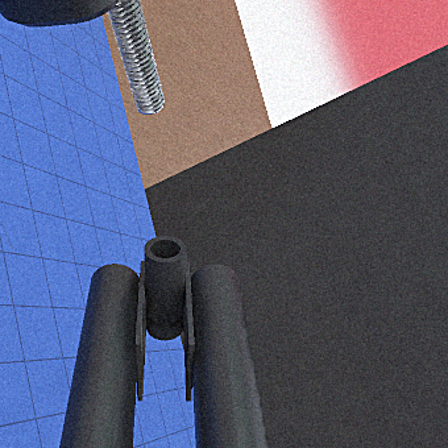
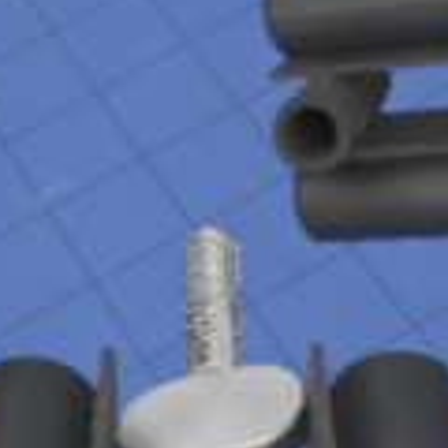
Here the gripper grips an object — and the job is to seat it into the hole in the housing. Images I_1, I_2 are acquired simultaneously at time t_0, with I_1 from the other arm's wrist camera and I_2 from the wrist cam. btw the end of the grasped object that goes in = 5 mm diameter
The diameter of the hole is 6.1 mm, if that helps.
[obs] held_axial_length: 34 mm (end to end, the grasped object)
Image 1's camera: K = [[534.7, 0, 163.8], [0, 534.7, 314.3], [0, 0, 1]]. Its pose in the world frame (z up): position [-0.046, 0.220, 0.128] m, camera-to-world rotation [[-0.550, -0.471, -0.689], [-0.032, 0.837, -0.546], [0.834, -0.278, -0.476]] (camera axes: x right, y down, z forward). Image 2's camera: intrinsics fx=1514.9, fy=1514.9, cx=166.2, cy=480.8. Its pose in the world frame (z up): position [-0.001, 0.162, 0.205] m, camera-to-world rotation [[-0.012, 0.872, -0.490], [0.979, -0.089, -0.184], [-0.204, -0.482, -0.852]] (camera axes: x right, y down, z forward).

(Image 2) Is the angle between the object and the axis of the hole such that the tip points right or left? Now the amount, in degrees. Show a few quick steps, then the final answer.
Tip at (211, 248)
30 mm back along its center line: (213, 438)
If it were straight, that would be at (96, 380)
The difference has a component of 110.5 px right
At about 12.15 px/mm, that's 110.5 / 12.15 = 9.1 mm
Its rear end leans asin(9.1 / 30) = 18° that way, so its tip points left
=> 18° left
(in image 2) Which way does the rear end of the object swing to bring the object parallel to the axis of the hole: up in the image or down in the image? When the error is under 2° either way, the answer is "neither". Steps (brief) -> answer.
Tip at (211, 248)
30 mm back along its center line: (213, 438)
If it were straight, that would be at (96, 380)
The difference has a component of 51.1 px down in the image
At about 11.32 px/mm, that's 51.1 / 11.32 = 4.5 mm
Its rear end leans asin(4.5 / 30) = 9° that way, so its tip points up in the image
=> Up
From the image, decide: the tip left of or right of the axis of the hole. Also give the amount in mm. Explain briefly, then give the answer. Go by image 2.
Tip at (211, 248), hole at (310, 133)
Gap along the axis ≈ 27.9 mm
Pushed straight in, it lands at (287, 160)
Its miss has a component of 22.5 px left
Scale that way ≈ 8.96 px/mm
Offset = 22.5 / 8.96 = 2.5 mm
=> 2.5 mm left
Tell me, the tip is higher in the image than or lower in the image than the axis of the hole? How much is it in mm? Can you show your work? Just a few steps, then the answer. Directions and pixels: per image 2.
Tip at (211, 248), hole at (310, 133)
Gap along the axis ≈ 27.9 mm
Pushed straight in, it lands at (287, 160)
Its miss has a component of 29.0 px down in the image
Scale that way ≈ 8.98 px/mm
Offset = 29.0 / 8.98 = 3.2 mm
=> 3.2 mm lower
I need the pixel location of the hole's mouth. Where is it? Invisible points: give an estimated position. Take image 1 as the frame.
(165, 248)
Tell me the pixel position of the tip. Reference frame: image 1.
(150, 105)
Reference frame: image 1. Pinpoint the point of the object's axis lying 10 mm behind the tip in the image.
(136, 52)
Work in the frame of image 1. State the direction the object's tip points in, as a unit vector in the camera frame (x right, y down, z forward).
[0.20, 0.48, 0.85]
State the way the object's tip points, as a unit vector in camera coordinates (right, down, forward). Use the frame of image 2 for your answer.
[0.02, -0.62, 0.78]
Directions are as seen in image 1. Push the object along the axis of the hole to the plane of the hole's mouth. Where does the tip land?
(152, 239)
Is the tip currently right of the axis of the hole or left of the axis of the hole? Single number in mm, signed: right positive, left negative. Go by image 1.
-2.6
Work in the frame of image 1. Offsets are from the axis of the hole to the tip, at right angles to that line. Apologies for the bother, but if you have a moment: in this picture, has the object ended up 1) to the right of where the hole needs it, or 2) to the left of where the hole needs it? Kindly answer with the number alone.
2
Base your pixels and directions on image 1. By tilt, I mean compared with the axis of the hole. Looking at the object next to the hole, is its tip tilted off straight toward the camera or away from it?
Its tip is tilted off away from the camera.
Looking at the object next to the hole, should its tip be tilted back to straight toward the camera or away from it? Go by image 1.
Its tip should be tilted back toward the camera.
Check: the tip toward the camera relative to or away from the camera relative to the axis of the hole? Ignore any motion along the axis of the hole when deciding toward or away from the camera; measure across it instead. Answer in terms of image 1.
Away
